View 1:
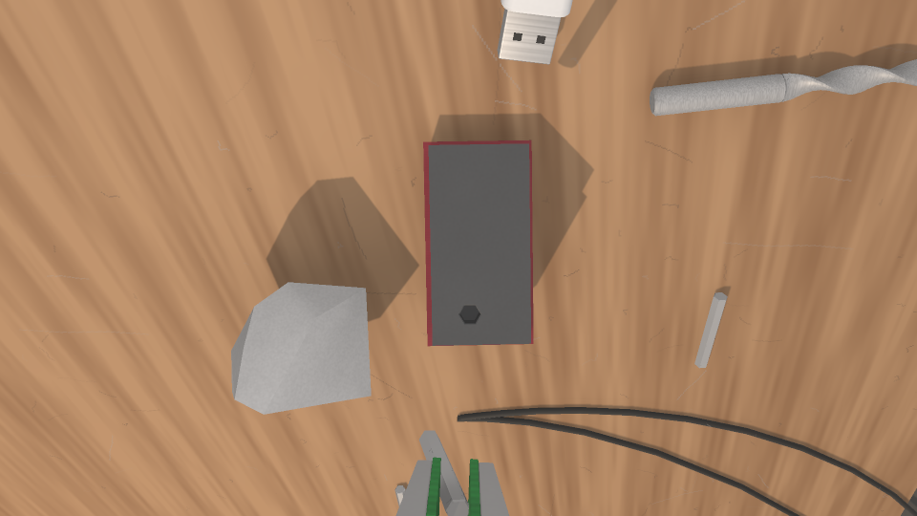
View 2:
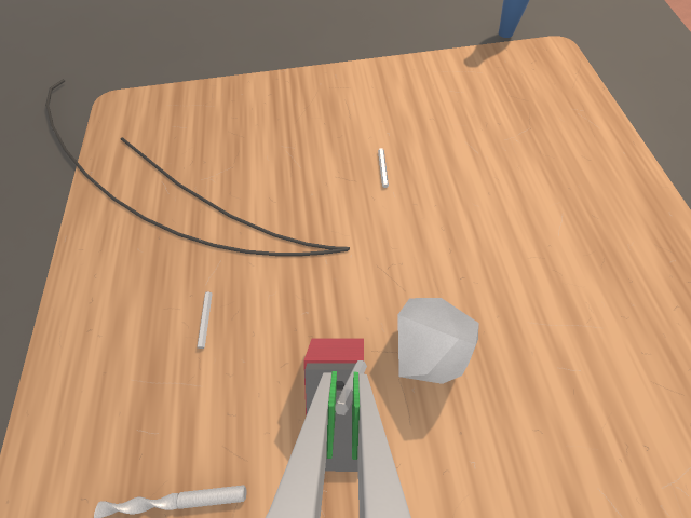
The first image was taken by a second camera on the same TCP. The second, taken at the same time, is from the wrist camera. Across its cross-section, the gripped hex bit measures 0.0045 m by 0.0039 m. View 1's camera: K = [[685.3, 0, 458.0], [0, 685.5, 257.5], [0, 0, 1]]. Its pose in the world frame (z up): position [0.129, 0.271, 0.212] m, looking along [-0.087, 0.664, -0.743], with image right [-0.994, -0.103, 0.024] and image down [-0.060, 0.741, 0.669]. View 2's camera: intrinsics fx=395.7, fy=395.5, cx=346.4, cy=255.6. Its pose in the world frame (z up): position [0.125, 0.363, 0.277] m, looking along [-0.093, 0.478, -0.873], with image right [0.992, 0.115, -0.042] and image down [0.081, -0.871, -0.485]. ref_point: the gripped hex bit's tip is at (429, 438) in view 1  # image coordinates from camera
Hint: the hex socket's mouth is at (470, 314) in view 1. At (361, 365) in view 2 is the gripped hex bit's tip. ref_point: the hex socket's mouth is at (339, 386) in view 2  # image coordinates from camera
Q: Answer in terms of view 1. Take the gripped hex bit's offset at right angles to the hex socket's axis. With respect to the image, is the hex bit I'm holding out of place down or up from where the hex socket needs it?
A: down
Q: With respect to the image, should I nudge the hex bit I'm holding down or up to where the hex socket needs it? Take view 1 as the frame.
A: up
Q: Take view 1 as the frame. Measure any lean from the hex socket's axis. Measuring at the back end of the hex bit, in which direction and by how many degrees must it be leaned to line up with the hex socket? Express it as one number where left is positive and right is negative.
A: +10°
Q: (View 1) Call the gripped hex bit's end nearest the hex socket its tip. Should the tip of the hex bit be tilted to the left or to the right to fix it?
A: The tip should be tilted to the right.
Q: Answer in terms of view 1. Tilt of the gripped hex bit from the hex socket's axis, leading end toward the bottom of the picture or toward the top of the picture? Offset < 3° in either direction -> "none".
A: none
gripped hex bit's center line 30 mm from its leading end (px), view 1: (455, 502)
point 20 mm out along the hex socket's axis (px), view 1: (473, 328)
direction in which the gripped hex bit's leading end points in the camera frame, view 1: [-0.19, -0.11, 0.98]
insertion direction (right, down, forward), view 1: [-0.02, -0.07, 1.00]
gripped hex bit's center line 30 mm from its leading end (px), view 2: (343, 403)
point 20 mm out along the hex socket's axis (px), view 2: (336, 409)
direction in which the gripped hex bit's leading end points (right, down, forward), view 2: [0.21, -0.11, 0.97]
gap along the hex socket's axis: 28 mm
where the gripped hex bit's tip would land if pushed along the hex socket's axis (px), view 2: (361, 338)
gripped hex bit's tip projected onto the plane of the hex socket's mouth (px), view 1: (431, 402)
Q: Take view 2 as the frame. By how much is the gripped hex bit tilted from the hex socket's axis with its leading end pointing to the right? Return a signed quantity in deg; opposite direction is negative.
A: 10
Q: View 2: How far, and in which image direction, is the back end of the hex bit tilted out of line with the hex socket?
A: 10° to the left
